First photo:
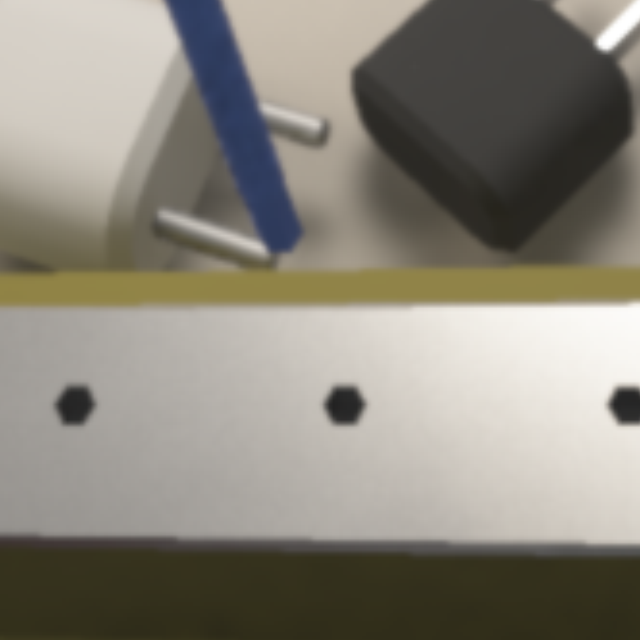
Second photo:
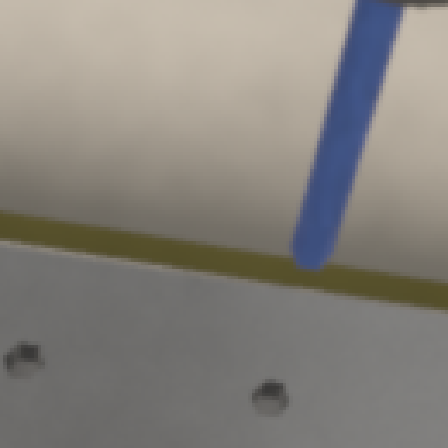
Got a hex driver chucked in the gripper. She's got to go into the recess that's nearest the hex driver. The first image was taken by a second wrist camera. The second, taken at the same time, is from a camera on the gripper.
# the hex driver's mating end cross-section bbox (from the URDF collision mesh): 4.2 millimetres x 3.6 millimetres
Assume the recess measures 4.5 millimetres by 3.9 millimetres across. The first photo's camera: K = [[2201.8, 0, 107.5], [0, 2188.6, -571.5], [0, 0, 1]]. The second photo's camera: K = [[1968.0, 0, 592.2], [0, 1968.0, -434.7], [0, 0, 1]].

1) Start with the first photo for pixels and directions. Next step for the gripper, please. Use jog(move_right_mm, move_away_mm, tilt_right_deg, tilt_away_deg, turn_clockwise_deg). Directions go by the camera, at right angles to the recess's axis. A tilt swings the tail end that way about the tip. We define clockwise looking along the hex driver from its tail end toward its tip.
jog(0.0, 0.1, 0, 0, 0)
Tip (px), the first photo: [280, 234]
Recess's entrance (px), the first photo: [344, 405]
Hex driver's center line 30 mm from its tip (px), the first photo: [216, 63]
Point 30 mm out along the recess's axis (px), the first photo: [295, 273]
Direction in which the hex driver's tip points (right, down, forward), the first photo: [0.22, 0.70, 0.68]
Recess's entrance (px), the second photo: [270, 398]
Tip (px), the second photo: [311, 251]
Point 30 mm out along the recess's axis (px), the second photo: [301, 287]
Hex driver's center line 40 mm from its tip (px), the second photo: [367, 48]
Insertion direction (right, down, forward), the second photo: [-0.22, 0.68, 0.70]
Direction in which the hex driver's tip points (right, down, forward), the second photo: [-0.22, 0.68, 0.70]
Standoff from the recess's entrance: 38.1 mm
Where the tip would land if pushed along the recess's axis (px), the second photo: [270, 397]
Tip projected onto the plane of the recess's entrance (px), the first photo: [344, 406]
